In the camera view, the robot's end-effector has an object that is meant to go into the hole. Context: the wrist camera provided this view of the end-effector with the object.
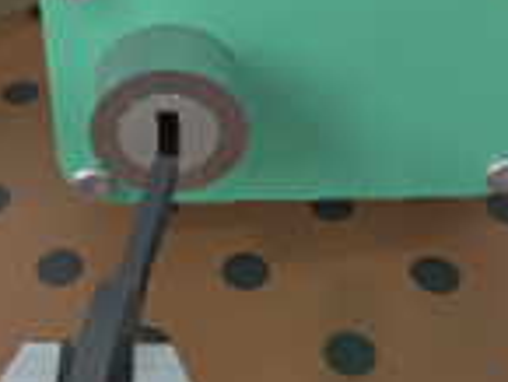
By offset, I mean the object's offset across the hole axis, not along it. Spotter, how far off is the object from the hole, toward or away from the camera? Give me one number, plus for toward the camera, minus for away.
-1.1 mm
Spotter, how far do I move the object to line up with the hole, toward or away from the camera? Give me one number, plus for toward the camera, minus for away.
+1.1 mm
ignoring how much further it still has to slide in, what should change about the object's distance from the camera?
make it closer
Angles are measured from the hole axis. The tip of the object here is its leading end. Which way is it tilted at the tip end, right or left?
right
